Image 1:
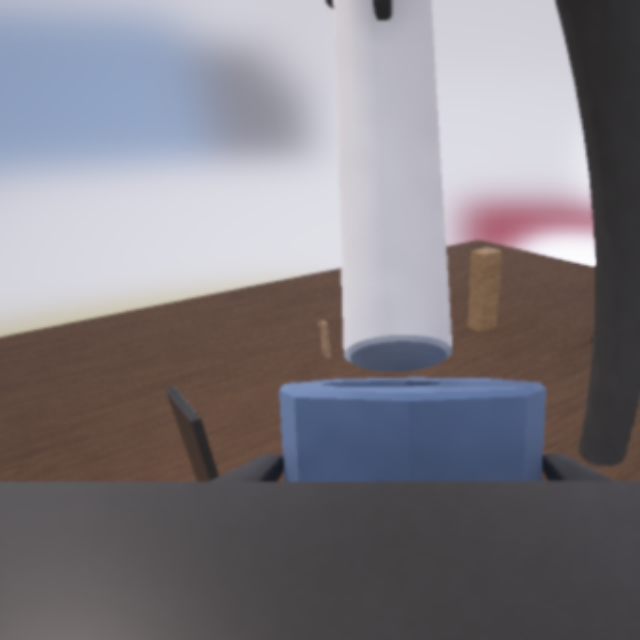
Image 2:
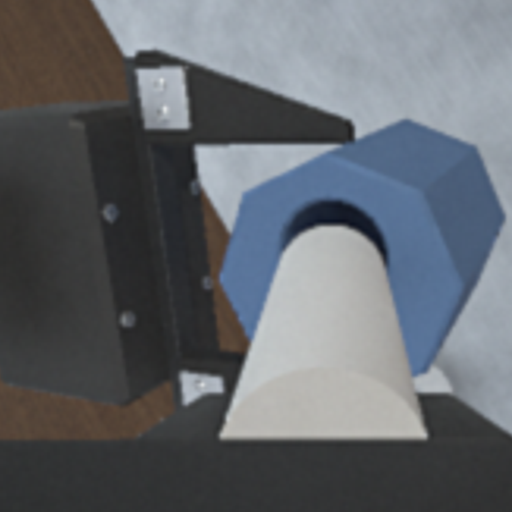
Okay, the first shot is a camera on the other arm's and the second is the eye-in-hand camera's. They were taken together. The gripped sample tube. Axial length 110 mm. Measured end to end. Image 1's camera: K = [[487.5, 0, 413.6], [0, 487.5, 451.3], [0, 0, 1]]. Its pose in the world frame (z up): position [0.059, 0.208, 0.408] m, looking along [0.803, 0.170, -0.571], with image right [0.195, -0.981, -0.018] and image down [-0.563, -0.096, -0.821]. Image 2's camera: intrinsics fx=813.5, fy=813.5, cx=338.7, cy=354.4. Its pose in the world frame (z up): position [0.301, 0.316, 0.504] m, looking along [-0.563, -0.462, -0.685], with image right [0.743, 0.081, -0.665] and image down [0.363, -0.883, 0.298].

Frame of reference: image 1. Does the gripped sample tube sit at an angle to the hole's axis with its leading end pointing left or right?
right
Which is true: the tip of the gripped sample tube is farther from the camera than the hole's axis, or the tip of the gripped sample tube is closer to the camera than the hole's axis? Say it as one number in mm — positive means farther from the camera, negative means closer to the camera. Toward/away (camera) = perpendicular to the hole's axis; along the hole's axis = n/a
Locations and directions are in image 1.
1
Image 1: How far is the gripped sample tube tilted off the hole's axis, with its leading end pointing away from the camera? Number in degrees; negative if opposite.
-18.3
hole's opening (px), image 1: (381, 383)
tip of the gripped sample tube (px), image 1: (398, 358)
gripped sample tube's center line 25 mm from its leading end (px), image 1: (394, 267)
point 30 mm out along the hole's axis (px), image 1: (379, 261)
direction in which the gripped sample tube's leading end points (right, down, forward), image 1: [0.05, 0.99, -0.12]
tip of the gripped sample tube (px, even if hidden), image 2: (331, 279)
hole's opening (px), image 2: (332, 255)
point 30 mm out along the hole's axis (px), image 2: (291, 288)
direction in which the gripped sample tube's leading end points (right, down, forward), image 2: [0.00, -0.31, 0.95]
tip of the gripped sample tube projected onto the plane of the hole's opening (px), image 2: (339, 272)
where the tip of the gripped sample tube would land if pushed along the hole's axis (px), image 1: (398, 383)
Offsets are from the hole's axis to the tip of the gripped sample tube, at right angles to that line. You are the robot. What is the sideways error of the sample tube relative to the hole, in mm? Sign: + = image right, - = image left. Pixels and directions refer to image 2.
+2 mm
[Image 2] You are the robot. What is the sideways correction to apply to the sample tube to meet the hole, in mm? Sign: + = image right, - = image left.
-2 mm
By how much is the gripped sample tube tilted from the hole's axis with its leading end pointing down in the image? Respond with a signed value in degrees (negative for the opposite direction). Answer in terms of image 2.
3.8
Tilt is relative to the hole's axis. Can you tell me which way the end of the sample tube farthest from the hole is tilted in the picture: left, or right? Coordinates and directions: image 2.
Right
